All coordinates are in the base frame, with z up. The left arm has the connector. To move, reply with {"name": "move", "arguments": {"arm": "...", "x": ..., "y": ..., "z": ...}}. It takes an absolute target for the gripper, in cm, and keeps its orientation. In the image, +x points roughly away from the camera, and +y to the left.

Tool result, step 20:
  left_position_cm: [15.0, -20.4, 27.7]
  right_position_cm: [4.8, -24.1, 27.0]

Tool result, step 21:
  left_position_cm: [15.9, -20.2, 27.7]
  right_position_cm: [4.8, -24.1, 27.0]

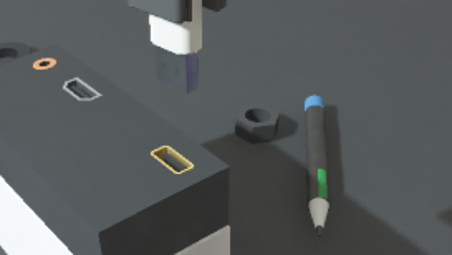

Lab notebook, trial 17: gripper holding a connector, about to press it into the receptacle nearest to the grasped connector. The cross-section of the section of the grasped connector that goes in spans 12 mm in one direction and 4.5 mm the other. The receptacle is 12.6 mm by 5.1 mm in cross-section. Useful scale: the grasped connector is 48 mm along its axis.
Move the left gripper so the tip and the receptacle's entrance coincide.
{"name": "move", "arguments": {"arm": "left", "x": 15.6, "y": -20.0, "z": 25.4}}
